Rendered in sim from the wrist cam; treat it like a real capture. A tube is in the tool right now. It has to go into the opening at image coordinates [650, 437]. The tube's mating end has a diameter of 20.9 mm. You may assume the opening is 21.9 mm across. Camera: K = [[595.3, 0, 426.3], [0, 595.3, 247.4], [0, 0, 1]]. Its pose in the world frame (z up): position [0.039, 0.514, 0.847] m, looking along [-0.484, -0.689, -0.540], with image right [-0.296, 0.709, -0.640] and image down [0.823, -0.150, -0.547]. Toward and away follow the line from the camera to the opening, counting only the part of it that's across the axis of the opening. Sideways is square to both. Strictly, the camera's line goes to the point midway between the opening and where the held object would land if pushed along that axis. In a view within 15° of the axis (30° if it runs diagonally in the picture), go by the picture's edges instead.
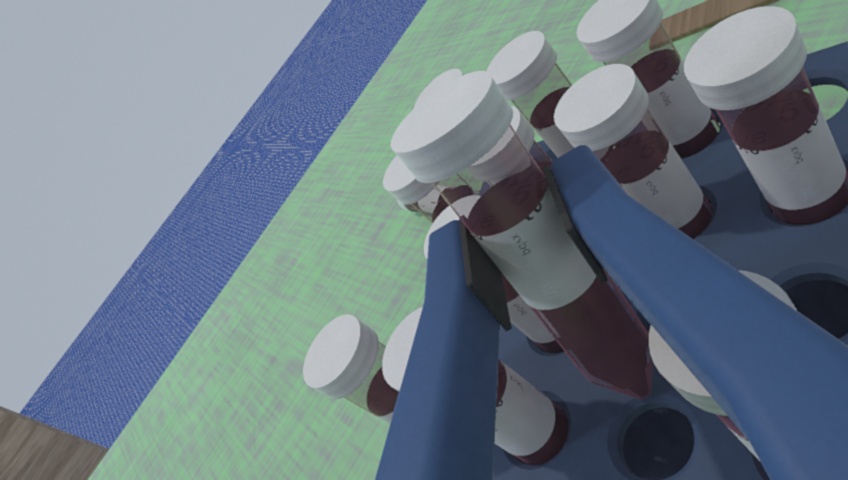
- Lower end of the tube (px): [642, 391]
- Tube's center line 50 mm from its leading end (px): [562, 280]
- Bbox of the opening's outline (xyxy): [613, 399, 691, 477]
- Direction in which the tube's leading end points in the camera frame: [0.57, 0.67, 0.47]
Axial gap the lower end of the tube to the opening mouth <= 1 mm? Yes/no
Yes
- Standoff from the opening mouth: 0.001 m
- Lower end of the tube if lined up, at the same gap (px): [650, 436]
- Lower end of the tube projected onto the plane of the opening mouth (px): [643, 392]
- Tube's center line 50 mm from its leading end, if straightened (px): [551, 306]
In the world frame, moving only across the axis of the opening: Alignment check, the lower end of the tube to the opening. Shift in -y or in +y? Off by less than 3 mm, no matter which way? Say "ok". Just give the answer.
+y
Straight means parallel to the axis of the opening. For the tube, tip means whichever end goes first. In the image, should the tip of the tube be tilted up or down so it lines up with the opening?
up
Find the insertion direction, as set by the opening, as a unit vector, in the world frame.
[0.00, 0.00, -1.00]
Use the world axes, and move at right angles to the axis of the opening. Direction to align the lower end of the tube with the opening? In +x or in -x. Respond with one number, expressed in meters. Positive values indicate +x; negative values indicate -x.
0.013
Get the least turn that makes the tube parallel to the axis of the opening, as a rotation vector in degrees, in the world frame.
[1, 9, 0]
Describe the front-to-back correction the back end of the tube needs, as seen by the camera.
Leaning toward the camera
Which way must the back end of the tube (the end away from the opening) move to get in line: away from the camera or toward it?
Toward it
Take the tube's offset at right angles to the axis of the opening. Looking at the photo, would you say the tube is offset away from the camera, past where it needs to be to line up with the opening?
Yes
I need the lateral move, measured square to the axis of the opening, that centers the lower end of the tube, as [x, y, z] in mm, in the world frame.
[13.0, 3.7, 0.0]
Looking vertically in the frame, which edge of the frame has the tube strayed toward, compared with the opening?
The top edge
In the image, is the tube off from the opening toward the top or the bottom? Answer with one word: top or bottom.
top
